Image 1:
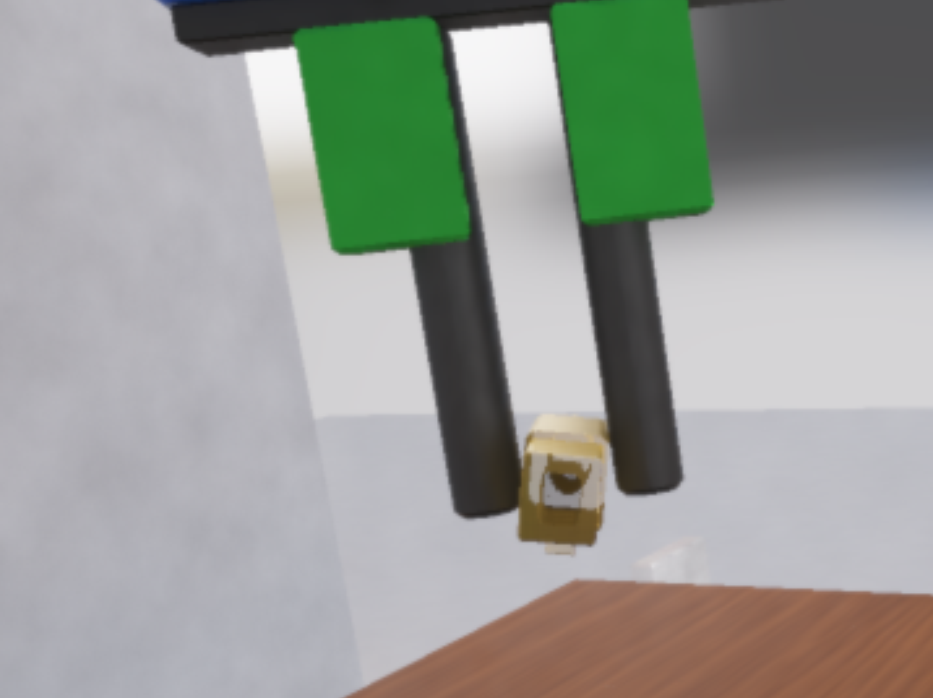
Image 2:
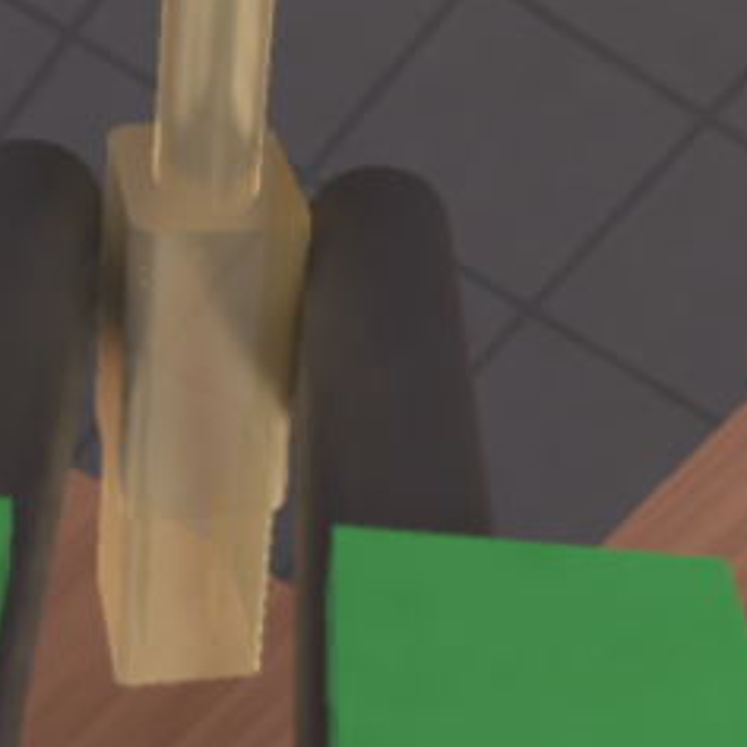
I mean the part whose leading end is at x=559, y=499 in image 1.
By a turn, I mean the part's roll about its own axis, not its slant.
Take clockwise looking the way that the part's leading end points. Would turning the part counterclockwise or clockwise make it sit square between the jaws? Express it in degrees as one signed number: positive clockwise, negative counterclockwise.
12.8
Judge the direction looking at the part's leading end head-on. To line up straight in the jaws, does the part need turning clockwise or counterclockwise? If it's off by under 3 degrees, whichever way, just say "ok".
Counterclockwise
